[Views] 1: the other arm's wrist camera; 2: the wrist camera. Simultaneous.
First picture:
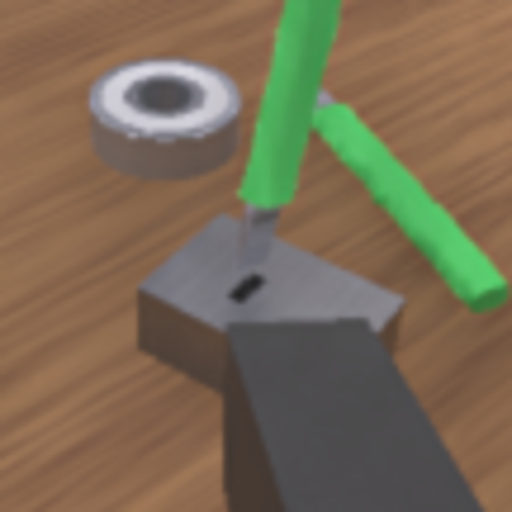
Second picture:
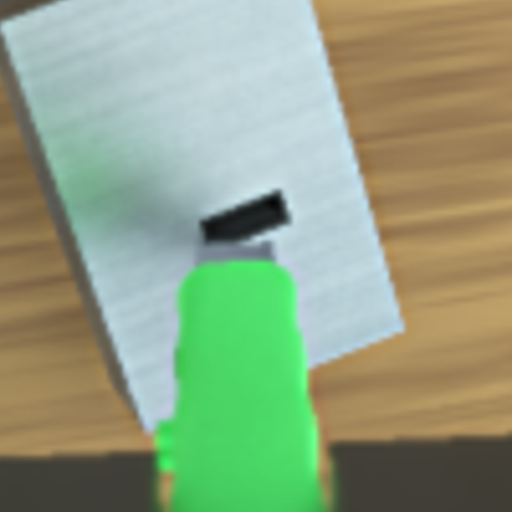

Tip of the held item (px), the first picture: (249, 263)
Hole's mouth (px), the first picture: (247, 288)
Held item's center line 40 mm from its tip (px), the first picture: (308, 26)
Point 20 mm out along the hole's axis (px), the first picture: (254, 187)
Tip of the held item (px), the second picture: (235, 253)
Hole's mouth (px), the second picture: (245, 221)
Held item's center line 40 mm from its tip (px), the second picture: (243, 442)
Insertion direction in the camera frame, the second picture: [-0.25, -0.35, 0.90]
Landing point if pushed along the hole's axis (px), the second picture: (225, 245)
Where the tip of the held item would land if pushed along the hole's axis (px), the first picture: (248, 278)
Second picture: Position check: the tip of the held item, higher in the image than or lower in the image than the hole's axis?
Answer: Lower
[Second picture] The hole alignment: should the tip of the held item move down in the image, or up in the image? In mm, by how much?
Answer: Up, 1.8 mm
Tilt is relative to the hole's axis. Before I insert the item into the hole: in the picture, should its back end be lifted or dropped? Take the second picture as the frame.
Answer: Lifted
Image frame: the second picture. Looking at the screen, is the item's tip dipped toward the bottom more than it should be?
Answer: No
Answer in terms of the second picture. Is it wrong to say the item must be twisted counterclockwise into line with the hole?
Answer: No
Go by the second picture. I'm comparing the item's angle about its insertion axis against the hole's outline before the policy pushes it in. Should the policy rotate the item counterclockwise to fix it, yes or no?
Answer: Yes.
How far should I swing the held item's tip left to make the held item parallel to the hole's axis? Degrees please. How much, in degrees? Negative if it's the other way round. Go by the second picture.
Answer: +15
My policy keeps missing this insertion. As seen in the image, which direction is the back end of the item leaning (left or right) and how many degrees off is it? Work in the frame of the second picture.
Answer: Left, 15 degrees
